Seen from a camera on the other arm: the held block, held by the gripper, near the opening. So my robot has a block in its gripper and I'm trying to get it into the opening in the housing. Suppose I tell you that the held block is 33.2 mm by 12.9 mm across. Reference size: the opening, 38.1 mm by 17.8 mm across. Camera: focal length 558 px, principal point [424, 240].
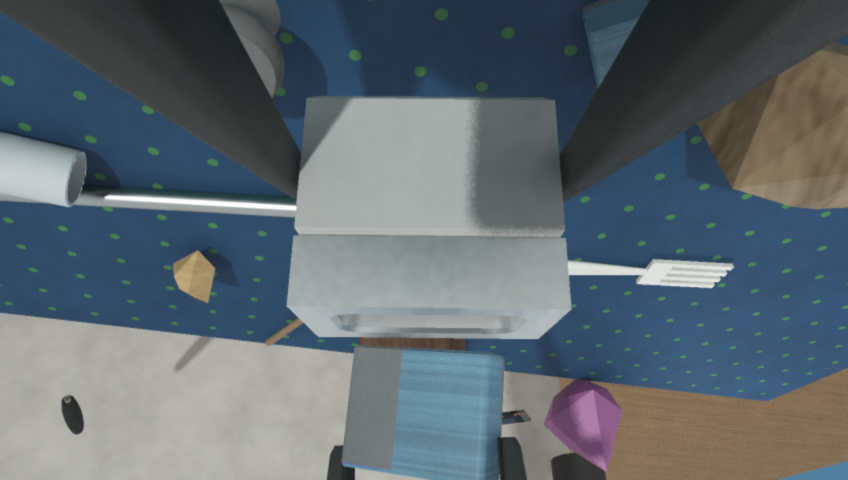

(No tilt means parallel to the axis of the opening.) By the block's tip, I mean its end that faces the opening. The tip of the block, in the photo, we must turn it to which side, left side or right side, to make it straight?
left
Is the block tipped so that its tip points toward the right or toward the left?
Its tip points toward the right.
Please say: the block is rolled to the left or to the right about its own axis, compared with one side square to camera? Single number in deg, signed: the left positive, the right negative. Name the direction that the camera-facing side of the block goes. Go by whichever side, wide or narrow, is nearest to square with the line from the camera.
24
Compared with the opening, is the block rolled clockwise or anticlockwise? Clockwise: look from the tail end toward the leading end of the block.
Anticlockwise
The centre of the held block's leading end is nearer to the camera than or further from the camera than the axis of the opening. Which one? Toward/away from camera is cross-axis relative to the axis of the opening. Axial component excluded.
Further
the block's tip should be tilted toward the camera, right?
no
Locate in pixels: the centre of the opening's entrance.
[428, 324]
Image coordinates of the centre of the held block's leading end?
[428, 350]
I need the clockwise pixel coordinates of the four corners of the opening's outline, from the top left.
[333, 315], [524, 317], [511, 333], [345, 331]
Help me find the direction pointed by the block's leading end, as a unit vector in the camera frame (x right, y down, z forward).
[0.08, -0.96, 0.26]
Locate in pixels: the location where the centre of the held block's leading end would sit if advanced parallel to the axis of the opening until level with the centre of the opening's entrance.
[428, 333]
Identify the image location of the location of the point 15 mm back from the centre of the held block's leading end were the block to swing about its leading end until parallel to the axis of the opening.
[428, 419]
